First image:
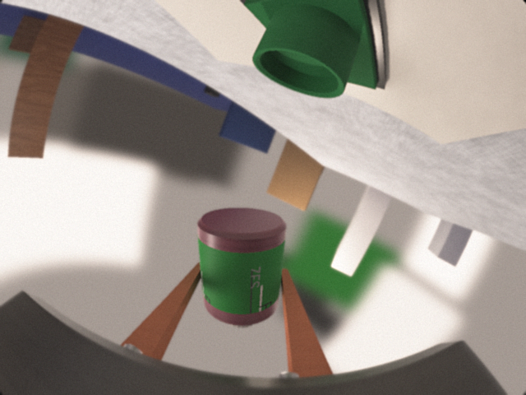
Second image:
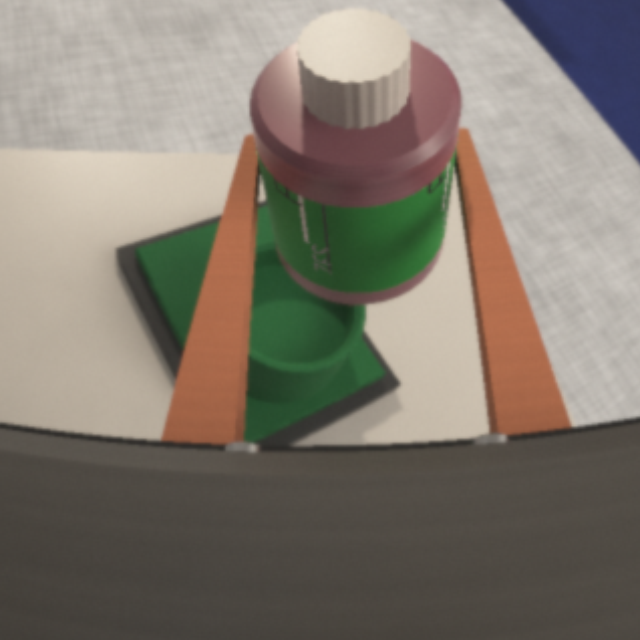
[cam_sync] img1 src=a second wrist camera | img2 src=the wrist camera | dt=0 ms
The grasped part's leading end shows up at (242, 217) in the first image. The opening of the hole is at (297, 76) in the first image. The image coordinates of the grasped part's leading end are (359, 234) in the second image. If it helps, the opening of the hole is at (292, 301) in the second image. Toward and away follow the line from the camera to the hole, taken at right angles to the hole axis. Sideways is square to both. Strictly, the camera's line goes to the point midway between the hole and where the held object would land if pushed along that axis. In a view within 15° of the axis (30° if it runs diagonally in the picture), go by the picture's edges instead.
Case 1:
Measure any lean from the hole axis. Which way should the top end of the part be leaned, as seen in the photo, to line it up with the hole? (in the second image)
Right
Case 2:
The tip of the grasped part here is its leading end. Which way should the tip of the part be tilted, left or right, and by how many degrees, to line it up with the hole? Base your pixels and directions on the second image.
Left, 16 degrees
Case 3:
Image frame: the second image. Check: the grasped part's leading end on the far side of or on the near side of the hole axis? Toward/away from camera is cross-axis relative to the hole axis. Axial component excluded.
Near side
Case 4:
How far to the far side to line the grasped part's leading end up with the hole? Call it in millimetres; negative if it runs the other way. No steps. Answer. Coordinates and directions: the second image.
22
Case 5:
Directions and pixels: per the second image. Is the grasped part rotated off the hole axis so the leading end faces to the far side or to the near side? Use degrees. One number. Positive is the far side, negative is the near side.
7
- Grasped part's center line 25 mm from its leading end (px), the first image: (241, 263)
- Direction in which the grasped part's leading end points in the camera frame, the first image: [0.05, -0.98, -0.20]
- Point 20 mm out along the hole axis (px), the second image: (304, 275)
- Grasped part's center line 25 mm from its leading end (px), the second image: (357, 173)
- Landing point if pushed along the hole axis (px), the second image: (290, 360)
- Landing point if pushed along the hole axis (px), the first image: (304, 58)
